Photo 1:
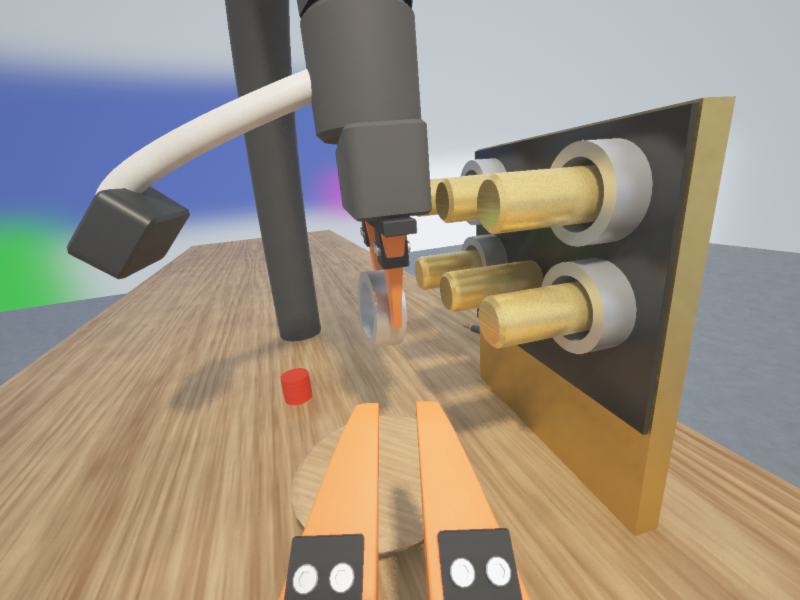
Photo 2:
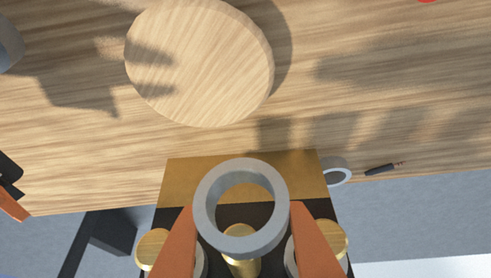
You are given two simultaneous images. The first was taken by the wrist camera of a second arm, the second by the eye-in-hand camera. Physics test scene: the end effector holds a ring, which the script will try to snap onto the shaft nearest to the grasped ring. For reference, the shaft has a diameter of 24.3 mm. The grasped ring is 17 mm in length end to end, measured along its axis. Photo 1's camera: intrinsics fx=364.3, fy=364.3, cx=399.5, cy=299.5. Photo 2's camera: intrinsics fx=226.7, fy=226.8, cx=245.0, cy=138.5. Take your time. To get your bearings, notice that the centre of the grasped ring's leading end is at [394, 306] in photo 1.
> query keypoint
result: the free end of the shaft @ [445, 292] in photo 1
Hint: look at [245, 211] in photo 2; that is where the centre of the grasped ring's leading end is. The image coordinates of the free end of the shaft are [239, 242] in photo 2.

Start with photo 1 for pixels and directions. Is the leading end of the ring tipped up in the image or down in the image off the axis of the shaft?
down

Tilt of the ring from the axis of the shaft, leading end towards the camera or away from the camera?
away

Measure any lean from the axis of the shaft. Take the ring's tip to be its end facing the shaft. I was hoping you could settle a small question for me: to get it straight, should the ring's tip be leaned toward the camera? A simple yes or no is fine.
Yes

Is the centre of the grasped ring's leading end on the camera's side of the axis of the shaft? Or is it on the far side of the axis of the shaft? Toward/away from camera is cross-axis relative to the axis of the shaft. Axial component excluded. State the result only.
far side

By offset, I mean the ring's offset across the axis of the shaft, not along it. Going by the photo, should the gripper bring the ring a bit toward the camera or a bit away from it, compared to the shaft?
A bit toward the camera, 7 mm.

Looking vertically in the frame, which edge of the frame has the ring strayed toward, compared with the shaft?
The bottom edge

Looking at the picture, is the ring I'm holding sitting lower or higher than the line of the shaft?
lower
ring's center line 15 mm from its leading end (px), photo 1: [369, 309]
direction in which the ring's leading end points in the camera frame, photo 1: [0.94, -0.09, 0.32]
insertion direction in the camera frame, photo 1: [0.96, -0.15, 0.22]
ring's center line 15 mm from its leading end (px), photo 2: [240, 200]
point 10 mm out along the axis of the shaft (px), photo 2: [237, 236]
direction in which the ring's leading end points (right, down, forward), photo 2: [0.14, 0.58, 0.80]
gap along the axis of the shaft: 31 mm
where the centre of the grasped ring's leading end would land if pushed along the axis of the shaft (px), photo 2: [248, 232]
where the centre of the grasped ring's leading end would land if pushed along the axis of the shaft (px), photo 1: [442, 299]
